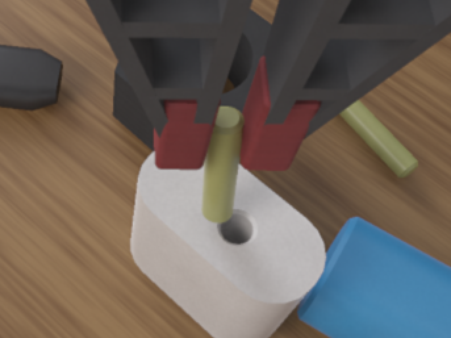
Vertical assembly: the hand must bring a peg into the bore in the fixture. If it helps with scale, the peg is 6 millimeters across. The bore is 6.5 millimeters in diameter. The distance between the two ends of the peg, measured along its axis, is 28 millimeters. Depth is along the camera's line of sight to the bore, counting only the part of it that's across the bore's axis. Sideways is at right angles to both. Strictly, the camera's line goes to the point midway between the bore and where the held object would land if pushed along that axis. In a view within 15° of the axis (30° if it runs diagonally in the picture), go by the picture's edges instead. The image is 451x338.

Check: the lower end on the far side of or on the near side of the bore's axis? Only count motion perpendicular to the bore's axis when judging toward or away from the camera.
Far side
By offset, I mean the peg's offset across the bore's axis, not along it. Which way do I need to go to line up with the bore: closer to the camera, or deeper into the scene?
Closer to the camera.
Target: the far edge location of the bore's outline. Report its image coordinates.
[242, 213]
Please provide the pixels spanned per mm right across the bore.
5.3
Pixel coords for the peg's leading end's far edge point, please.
[220, 203]
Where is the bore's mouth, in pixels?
[237, 227]
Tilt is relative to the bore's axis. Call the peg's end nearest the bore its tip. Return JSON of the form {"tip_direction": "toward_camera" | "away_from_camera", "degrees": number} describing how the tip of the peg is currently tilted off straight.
{"tip_direction": "toward_camera", "degrees": 6}
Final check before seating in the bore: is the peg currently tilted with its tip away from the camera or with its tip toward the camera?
It is tilted with its tip 6° toward the camera.
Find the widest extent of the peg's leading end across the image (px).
23 px
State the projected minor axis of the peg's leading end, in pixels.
19 px
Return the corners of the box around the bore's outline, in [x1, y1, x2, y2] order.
[220, 212, 254, 242]
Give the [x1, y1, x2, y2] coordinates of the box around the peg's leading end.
[205, 202, 228, 221]
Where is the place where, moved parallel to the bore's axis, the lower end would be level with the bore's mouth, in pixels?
[215, 215]
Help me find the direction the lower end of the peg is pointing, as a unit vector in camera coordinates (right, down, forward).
[0.08, 0.58, 0.81]
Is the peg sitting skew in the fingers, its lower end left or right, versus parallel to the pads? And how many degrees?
Right, 5°
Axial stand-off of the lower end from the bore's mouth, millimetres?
1.7 mm
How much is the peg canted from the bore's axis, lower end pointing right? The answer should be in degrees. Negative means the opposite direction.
8
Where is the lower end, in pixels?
[217, 212]
